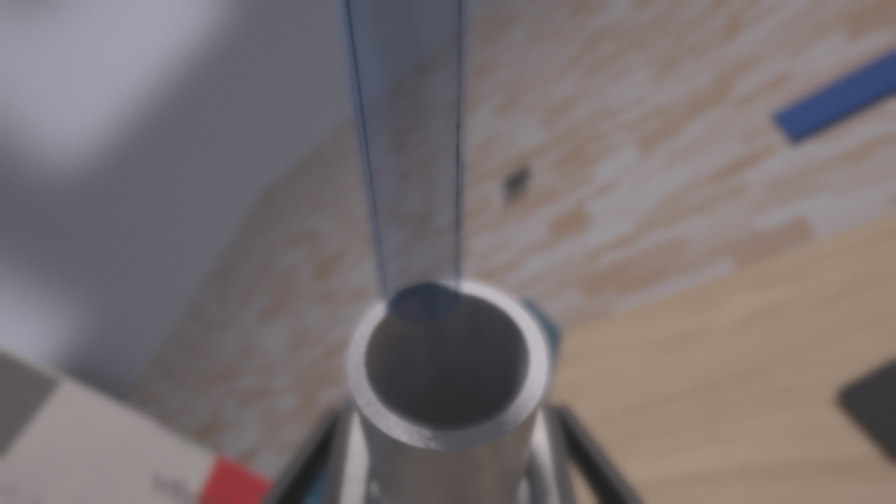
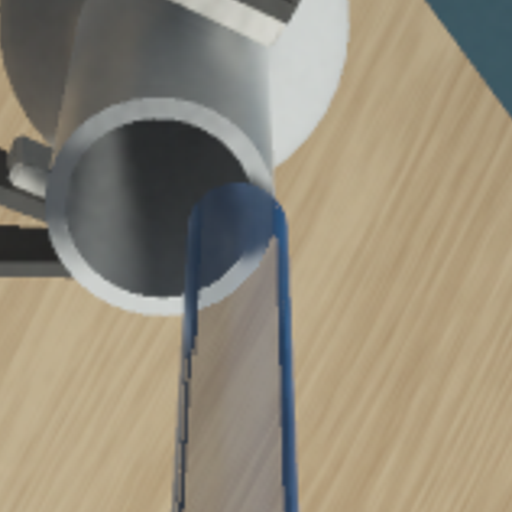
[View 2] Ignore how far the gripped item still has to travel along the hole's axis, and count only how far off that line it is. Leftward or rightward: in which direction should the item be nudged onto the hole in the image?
Leftward
